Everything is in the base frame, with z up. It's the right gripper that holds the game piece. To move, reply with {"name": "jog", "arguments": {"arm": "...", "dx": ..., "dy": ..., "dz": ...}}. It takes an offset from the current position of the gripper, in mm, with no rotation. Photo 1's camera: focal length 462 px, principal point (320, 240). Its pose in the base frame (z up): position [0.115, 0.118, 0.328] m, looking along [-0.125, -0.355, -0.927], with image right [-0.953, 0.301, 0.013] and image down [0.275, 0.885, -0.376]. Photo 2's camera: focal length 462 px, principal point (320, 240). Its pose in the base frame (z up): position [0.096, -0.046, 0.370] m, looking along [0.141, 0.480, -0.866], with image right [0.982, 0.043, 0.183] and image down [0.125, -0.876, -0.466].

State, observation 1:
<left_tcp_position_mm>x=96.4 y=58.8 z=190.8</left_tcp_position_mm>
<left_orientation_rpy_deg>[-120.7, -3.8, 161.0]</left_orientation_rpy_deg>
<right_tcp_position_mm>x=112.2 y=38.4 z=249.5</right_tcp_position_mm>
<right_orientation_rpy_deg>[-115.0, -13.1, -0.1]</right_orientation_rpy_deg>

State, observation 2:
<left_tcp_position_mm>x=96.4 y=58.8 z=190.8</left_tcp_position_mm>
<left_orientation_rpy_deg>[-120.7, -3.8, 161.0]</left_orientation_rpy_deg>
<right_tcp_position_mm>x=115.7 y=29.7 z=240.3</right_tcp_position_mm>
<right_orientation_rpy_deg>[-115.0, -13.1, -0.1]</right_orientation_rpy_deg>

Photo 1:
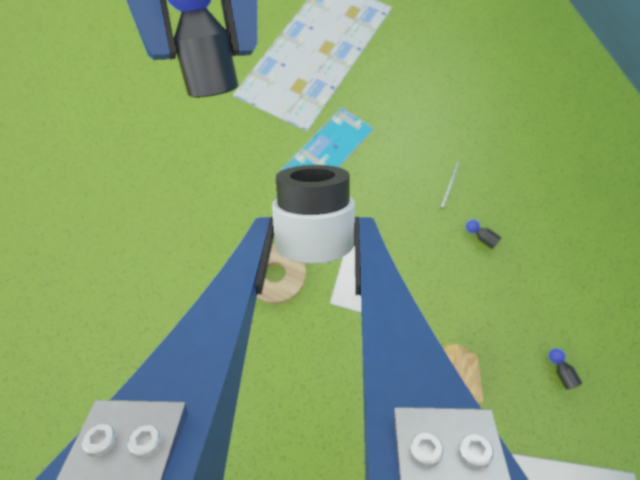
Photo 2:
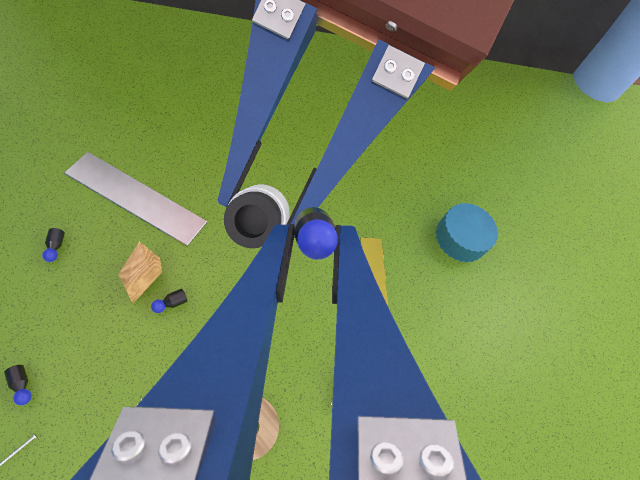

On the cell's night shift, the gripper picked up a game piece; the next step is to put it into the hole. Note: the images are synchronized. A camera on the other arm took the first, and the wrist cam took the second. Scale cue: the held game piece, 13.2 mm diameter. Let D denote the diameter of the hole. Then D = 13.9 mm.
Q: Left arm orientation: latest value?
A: [-120.7, -3.8, 161.0]
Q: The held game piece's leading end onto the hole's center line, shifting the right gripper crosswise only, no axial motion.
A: {"name": "jog", "arguments": {"arm": "right", "dx": -26.2, "dy": -2.5, "dz": -8.3}}
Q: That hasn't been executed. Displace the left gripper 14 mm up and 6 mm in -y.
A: {"name": "jog", "arguments": {"arm": "left", "dx": 0.0, "dy": -6.0, "dz": 14.0}}
